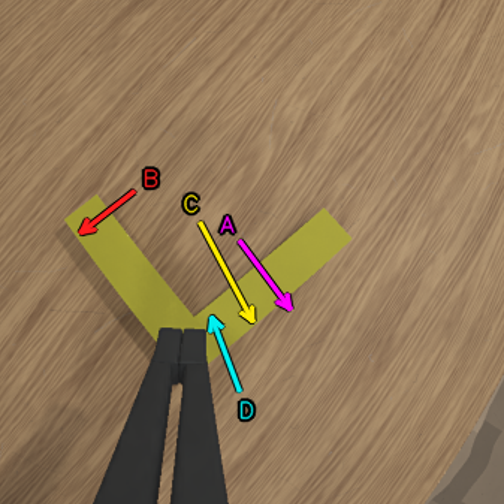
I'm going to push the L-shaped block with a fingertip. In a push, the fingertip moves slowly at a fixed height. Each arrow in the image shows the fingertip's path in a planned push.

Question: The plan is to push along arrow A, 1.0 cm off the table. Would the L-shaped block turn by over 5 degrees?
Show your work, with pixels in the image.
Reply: The push goes from (240, 241) to (289, 308).
In the image, it goes mostly down.
The center of mass is at (201, 284).
The push's line passes right of the center of mass.
Pushing down, right of the center of mass, turns it clockwise.
Answer: Yes.
